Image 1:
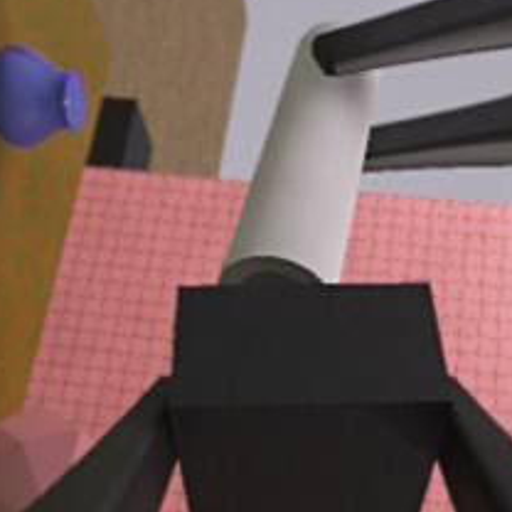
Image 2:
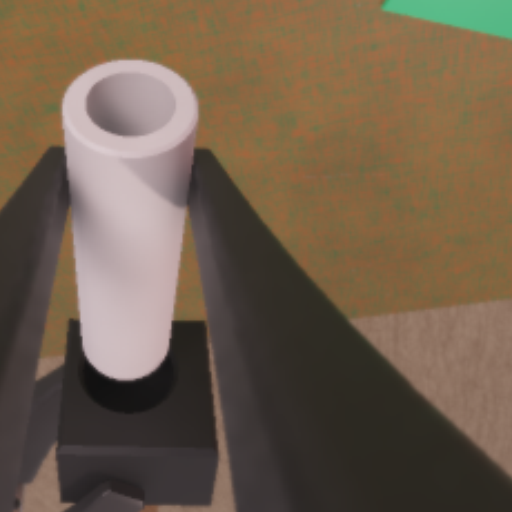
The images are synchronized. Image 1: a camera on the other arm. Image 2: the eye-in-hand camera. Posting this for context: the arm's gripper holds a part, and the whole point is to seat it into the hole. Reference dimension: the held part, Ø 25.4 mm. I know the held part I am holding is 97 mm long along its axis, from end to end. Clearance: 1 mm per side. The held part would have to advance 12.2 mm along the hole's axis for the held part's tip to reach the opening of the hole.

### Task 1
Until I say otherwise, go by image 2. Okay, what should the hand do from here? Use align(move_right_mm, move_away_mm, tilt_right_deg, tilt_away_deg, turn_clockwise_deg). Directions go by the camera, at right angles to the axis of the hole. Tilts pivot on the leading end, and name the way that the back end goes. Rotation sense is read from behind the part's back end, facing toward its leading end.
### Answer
align(0.9, -1.9, 0, 12, 0)
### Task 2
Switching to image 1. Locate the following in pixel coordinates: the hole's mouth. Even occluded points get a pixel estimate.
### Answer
(284, 347)
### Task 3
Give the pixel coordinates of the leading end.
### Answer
(274, 301)
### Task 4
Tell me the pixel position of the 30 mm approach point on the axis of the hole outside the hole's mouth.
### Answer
(281, 247)
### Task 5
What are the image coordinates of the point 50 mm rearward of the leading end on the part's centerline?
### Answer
(311, 161)
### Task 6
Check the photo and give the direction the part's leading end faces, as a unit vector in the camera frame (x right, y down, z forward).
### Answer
[-0.16, 0.78, -0.60]
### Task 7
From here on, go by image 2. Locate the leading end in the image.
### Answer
(125, 337)
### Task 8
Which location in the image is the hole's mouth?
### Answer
(128, 368)
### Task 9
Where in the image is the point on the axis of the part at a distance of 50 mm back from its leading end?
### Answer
(127, 243)
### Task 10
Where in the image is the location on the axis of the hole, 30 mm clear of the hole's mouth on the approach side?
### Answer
(129, 302)
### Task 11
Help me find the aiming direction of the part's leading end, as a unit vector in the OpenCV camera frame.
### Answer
[0.00, 0.64, 0.77]
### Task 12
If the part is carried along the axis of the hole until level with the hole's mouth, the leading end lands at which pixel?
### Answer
(125, 363)
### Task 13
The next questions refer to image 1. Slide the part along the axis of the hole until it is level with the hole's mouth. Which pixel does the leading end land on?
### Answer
(275, 344)
